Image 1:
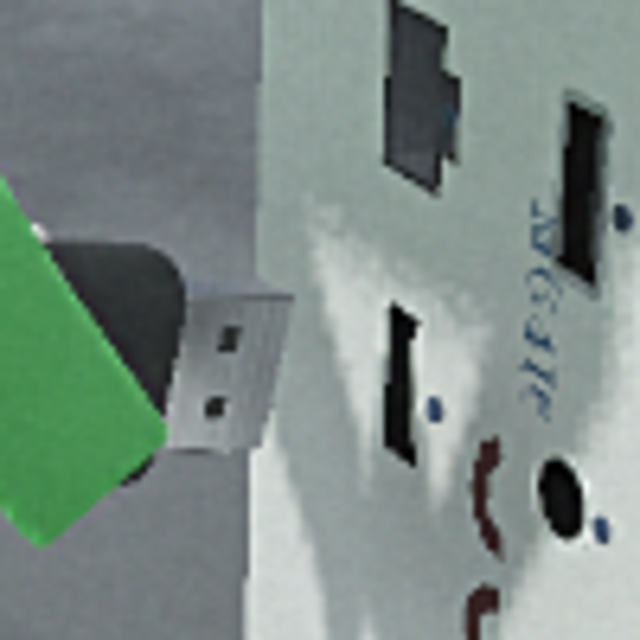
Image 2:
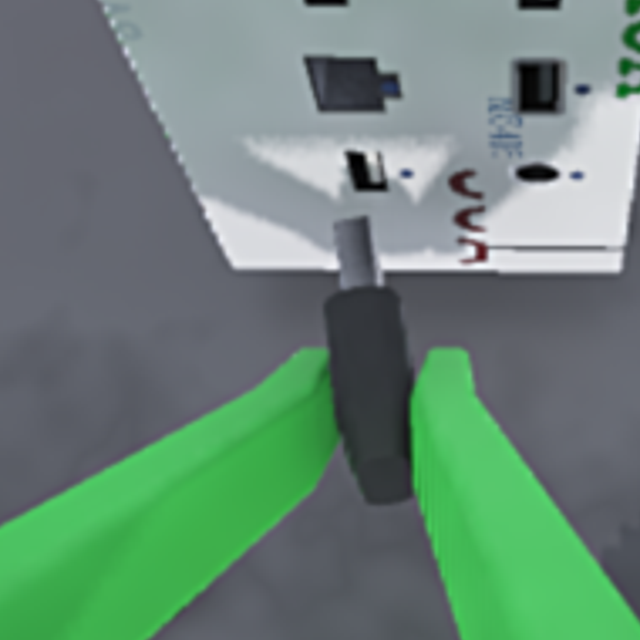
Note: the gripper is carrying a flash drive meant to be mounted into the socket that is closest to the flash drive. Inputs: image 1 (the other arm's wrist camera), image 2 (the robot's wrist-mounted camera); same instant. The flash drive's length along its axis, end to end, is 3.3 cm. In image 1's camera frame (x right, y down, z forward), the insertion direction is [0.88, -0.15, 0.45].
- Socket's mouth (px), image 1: [401, 384]
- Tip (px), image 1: [261, 363]
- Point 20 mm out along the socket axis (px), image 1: [167, 430]
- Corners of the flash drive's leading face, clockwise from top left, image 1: [259, 277], [297, 295], [263, 450], [226, 430]
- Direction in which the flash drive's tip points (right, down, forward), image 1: [0.75, 0.02, 0.66]
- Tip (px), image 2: [358, 246]
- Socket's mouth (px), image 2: [366, 171]
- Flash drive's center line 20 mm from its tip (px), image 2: [374, 380]
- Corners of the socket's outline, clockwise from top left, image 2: [343, 150], [380, 151], [389, 191], [353, 191]
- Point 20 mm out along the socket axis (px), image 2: [357, 314]
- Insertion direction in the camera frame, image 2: [0.00, -0.92, 0.40]
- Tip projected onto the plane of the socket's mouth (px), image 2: [364, 158]
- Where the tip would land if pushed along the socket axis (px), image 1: [404, 336]
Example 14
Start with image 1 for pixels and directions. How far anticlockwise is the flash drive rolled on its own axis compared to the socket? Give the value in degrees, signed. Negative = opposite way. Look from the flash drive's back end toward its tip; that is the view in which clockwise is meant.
+2
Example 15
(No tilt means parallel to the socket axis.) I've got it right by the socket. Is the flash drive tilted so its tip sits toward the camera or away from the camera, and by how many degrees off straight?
Tip away from the camera, 16°
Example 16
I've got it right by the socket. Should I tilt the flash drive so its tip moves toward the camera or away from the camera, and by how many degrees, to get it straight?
Tip toward the camera, 16°
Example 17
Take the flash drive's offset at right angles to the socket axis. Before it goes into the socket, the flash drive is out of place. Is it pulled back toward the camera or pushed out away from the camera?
Pulled back
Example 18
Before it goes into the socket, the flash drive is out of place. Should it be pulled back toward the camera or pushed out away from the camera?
Pushed out
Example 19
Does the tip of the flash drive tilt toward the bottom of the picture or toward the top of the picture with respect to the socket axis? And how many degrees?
Down, 8 degrees
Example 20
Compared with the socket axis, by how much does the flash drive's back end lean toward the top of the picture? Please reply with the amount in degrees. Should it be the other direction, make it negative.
+8
